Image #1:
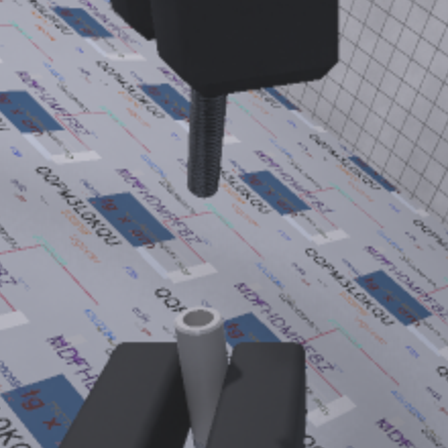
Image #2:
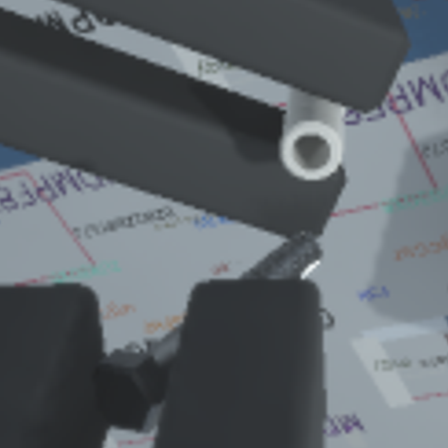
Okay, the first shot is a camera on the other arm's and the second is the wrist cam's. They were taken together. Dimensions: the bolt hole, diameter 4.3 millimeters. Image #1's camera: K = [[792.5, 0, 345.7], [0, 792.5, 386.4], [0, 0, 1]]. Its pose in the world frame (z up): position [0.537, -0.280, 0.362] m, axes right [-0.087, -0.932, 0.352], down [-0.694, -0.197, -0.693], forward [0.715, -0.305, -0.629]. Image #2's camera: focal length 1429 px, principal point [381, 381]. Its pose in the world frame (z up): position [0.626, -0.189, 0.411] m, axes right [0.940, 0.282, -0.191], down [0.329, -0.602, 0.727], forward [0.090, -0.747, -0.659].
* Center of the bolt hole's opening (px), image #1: [198, 318]
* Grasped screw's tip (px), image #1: [202, 186]
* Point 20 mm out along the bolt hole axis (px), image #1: [179, 182]
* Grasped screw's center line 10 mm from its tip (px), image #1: [206, 128]
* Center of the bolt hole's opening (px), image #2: [311, 152]
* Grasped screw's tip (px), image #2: [306, 249]
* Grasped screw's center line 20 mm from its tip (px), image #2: [195, 339]
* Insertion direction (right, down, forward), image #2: [-0.01, -0.50, 0.86]
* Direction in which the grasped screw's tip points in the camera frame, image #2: [0.45, -0.47, 0.76]
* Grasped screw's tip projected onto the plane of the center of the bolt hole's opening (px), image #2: [313, 177]
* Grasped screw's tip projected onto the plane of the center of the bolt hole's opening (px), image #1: [218, 312]
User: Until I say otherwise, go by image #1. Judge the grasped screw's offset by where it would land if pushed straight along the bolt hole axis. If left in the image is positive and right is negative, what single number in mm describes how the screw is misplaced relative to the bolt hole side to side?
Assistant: -2.8 mm
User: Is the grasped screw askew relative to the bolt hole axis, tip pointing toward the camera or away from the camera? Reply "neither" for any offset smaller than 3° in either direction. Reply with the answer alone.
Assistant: Away
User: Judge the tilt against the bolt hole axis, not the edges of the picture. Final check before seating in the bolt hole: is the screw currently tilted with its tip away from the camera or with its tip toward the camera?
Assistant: It is tilted with its tip 26° away from the camera.
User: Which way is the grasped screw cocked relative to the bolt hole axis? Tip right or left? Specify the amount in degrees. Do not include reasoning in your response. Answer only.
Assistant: 7° left
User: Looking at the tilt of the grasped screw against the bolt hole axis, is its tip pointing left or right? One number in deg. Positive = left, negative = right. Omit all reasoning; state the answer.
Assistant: 7
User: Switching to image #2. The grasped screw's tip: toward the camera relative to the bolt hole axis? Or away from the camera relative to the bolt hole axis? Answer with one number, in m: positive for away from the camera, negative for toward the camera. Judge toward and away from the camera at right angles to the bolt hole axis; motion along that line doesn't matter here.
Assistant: 0.0029
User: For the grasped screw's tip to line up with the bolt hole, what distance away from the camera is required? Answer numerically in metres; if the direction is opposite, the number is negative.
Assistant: -0.0029
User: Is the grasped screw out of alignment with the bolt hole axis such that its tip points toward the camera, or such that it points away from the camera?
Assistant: Toward
